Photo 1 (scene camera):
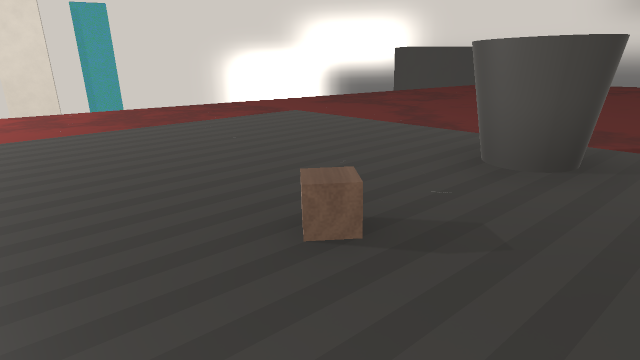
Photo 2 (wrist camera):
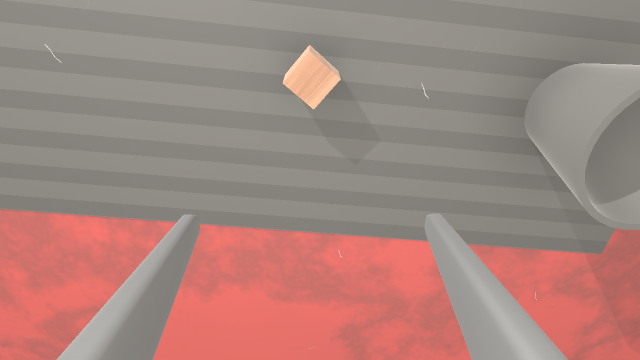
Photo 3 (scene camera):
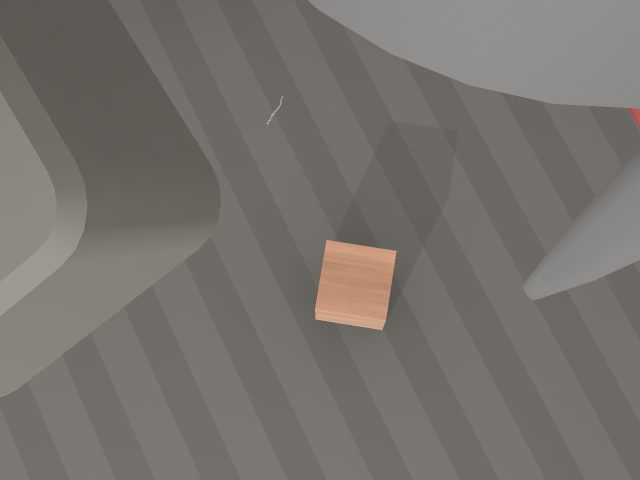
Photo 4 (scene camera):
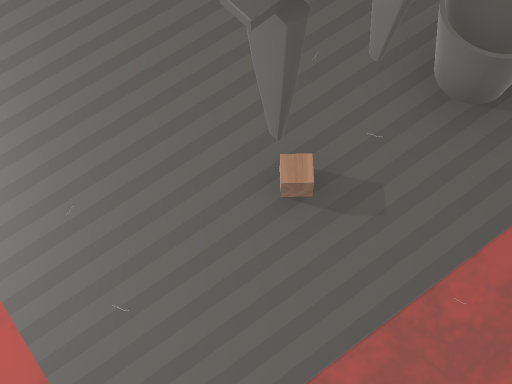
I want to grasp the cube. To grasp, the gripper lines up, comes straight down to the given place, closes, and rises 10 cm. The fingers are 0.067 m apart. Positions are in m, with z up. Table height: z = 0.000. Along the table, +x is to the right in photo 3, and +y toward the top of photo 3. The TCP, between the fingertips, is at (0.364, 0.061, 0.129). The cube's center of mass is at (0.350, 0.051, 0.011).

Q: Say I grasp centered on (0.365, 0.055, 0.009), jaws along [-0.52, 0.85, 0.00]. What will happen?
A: It slips out as the fingers close.
